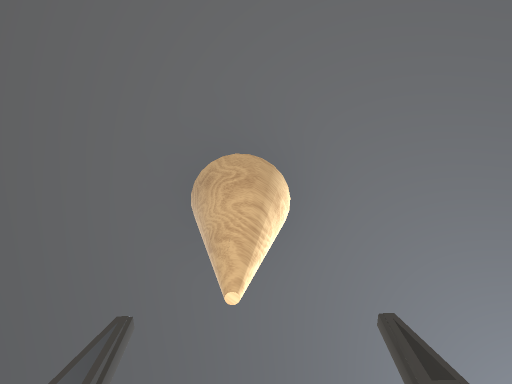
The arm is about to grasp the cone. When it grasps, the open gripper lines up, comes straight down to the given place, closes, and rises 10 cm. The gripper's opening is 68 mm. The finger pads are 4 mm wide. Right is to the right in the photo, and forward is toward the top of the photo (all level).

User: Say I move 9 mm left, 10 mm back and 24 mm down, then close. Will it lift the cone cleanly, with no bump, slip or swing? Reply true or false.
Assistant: false

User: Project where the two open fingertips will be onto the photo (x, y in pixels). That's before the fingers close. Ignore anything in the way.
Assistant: [132, 298] and [327, 296]

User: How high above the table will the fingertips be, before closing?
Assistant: 78 mm
